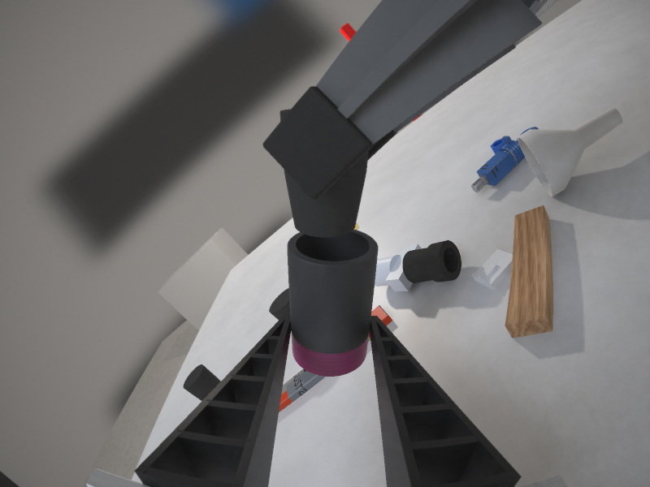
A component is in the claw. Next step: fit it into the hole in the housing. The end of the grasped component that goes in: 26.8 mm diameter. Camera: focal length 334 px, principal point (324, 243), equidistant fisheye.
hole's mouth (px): (332, 243)
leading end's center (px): (324, 224)
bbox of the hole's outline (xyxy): [295, 229, 369, 261]
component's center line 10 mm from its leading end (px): (325, 196)
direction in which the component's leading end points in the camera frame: [-0.01, 0.89, 0.45]
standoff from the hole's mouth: 1.0 cm
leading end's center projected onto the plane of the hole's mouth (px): (324, 249)
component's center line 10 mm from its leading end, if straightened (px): (325, 196)
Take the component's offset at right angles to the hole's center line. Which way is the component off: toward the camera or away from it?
Toward the camera, 5 mm.
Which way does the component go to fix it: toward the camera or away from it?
Away from the camera, 5 mm.
